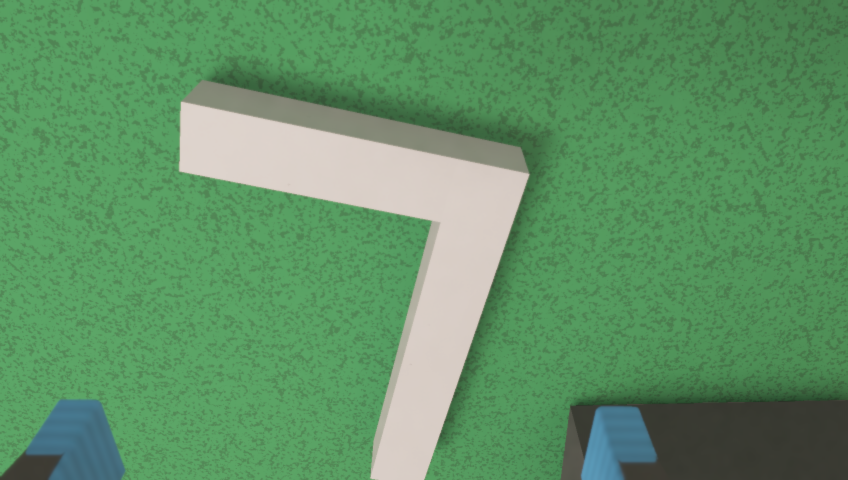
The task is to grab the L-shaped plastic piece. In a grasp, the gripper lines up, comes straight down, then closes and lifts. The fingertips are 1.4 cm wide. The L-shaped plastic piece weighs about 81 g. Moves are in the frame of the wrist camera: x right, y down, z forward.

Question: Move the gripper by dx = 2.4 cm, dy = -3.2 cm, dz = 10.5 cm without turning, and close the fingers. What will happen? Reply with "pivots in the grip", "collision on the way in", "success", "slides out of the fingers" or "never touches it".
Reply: success

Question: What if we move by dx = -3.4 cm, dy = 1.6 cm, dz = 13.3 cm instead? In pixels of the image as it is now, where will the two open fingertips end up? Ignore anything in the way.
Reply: (201, 365) and (400, 368)

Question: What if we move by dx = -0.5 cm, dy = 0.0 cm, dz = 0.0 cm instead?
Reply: (83, 436) and (556, 442)
